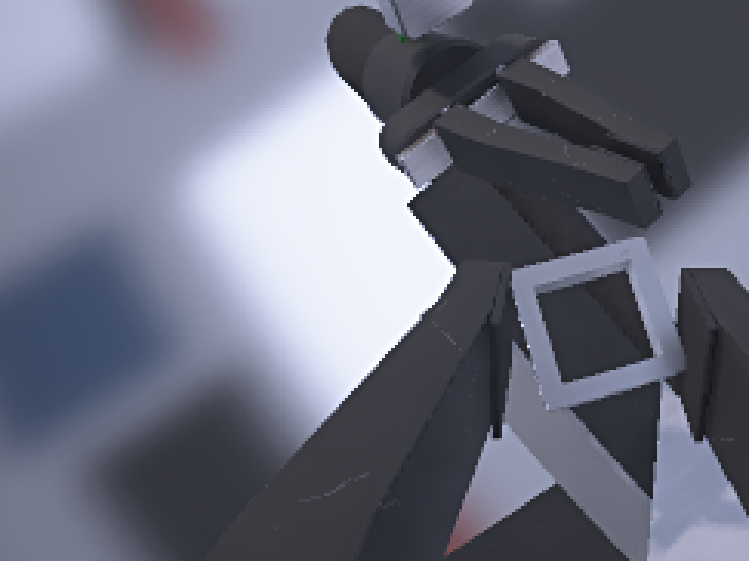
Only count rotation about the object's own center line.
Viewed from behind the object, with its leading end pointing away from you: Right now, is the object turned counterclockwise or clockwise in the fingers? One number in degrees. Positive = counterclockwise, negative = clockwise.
18
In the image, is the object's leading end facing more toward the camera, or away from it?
away
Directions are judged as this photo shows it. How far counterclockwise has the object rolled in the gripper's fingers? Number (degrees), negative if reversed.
18
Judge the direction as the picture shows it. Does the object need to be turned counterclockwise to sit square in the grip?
no
